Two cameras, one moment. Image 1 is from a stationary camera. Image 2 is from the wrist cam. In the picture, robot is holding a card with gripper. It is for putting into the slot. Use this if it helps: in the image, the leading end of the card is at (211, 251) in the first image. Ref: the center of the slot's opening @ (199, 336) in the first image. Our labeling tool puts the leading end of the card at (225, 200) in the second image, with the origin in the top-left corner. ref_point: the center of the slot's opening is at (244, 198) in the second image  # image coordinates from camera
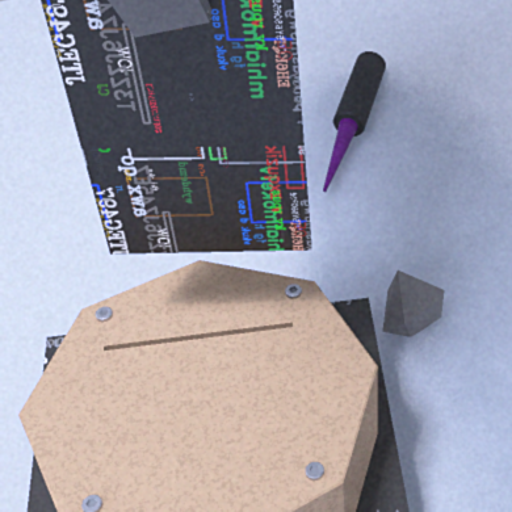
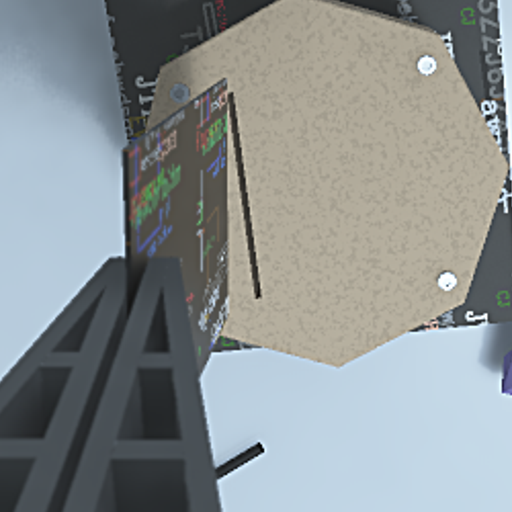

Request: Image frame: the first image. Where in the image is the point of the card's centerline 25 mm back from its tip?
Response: (199, 182)
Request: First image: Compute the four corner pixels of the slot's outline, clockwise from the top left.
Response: (106, 345), (290, 322), (291, 327), (105, 350)
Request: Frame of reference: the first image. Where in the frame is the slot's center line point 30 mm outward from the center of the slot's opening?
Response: (186, 269)
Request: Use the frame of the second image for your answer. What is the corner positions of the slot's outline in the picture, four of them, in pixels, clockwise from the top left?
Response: (226, 95), (233, 94), (261, 296), (254, 296)
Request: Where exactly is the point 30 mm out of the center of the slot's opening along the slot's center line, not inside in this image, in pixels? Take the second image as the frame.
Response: (231, 226)
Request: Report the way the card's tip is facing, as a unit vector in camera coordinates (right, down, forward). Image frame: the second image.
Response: [0.05, -0.23, 0.97]
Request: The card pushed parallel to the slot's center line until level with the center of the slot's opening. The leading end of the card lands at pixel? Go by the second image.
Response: (242, 168)
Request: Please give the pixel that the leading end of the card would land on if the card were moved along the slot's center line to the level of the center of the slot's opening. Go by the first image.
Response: (226, 334)
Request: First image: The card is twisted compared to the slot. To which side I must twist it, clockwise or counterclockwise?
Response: Counterclockwise
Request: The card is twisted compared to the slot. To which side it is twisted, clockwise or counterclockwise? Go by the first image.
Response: Clockwise
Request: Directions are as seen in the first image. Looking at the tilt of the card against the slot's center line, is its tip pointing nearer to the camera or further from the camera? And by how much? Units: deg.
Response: 2° nearer
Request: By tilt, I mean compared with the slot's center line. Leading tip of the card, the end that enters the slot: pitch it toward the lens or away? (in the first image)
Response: Away
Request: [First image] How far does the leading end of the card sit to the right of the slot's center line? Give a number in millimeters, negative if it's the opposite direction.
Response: 8
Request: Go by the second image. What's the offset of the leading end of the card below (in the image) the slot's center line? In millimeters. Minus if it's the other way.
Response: -8
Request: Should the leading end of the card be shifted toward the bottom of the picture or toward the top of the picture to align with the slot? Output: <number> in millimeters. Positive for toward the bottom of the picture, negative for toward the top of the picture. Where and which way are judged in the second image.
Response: 8
